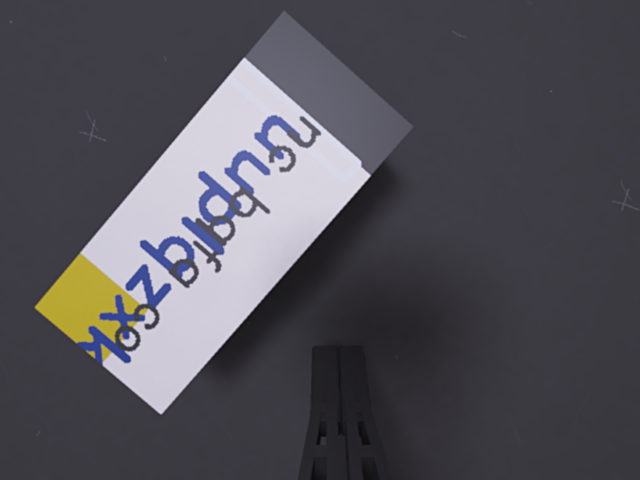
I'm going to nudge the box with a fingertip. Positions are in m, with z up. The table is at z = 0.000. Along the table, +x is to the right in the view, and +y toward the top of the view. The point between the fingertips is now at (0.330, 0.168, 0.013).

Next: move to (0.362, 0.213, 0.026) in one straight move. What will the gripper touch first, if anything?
Nothing
